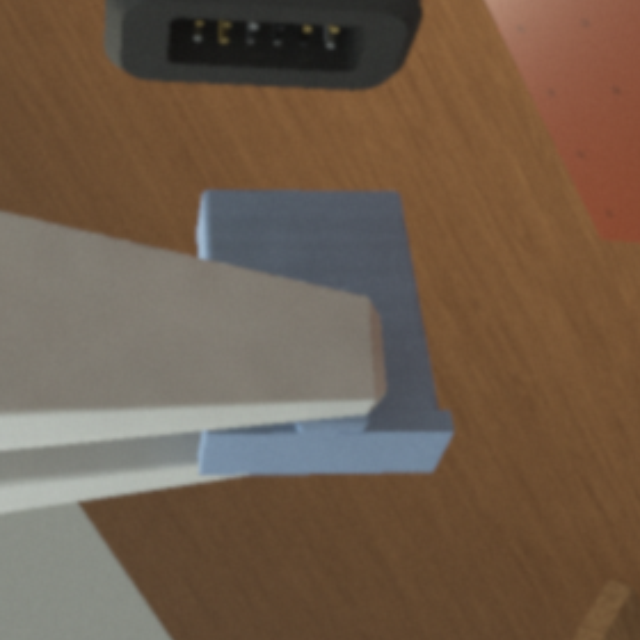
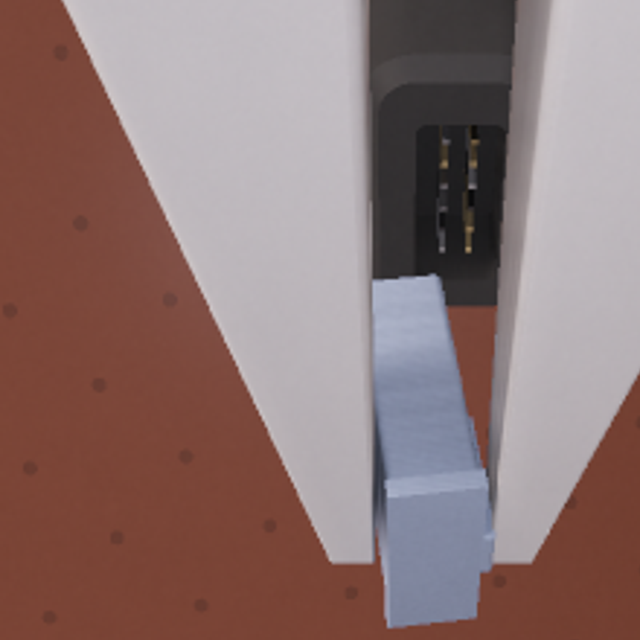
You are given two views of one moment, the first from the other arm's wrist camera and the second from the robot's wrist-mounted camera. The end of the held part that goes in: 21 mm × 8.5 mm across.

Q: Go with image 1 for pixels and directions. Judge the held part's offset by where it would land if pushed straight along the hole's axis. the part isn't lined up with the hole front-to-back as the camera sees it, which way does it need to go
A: forward, toward the camera

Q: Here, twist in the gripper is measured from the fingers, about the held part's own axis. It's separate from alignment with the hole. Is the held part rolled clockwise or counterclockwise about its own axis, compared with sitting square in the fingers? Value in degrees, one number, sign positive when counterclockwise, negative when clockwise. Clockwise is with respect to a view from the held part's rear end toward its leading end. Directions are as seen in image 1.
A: 0

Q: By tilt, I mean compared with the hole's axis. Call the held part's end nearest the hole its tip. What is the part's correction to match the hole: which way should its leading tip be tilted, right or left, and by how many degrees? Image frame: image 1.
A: Right, 3 degrees

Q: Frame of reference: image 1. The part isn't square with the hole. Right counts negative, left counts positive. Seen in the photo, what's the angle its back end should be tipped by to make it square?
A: 3°

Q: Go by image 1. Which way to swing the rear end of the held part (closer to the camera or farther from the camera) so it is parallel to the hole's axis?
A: Farther

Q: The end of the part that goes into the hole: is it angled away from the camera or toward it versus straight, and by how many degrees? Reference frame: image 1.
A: Away from the camera, 7°

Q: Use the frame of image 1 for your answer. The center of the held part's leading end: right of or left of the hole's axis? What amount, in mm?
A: Right, 3 mm

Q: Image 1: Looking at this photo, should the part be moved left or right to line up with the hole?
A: It should be moved left.

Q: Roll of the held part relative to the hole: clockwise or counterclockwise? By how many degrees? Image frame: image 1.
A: 0 degrees
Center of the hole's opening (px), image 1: (266, 45)
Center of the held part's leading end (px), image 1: (297, 211)
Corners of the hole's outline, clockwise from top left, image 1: (170, 16), (370, 27), (355, 73), (165, 63)
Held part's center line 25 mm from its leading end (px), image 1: (322, 437)
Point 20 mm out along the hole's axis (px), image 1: (270, 210)
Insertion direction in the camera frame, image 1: [0.00, -0.82, 0.57]
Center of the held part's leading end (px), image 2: (397, 348)
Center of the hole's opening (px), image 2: (457, 207)
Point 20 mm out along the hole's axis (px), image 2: (462, 345)
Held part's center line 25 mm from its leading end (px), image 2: (432, 548)
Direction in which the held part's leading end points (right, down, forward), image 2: [-0.14, -0.85, 0.51]
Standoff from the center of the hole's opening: 17 mm
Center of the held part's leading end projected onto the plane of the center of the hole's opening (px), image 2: (397, 234)
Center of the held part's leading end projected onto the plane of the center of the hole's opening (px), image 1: (292, 79)

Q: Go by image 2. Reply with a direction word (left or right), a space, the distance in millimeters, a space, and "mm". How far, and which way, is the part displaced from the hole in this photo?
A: left 7 mm
